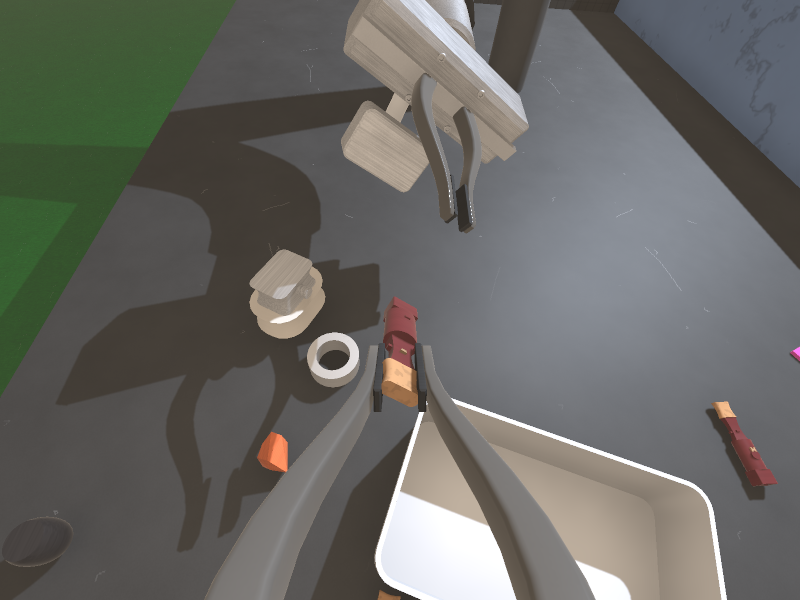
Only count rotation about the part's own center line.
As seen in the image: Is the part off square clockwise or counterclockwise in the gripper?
Clockwise
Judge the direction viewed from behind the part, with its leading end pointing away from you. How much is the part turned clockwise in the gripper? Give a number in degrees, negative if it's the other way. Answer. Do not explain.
+31
